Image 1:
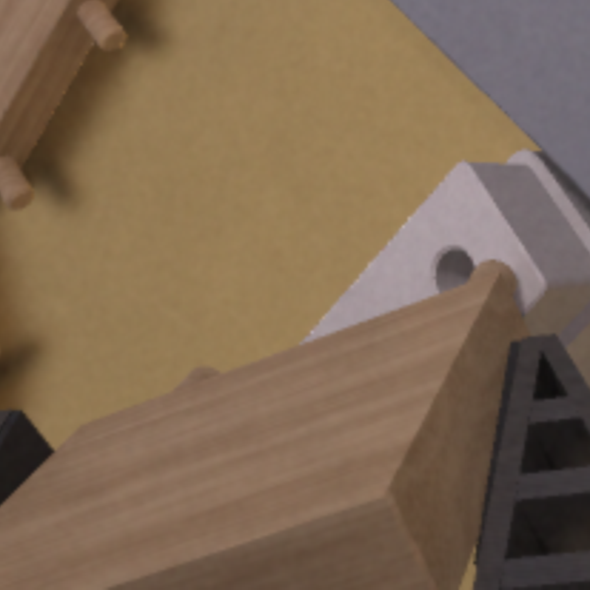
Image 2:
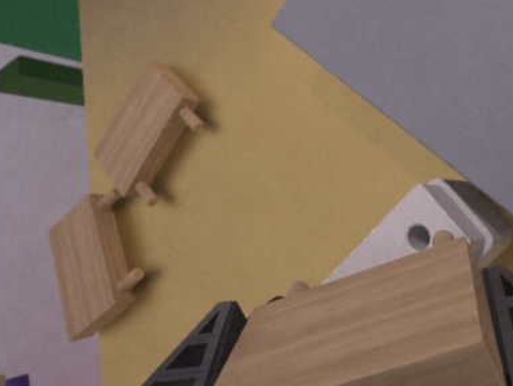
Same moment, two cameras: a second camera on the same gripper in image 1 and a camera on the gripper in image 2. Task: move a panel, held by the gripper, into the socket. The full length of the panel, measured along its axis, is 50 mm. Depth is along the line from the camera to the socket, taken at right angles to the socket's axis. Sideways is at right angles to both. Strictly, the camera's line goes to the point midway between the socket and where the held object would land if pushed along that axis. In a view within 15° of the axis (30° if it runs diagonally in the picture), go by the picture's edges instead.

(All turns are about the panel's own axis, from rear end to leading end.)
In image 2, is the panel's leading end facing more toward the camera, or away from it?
away
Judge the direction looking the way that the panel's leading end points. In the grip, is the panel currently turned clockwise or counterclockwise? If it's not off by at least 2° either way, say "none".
counterclockwise
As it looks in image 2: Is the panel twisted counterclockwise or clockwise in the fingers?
counterclockwise
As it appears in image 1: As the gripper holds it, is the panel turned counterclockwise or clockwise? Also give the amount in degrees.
11° counterclockwise
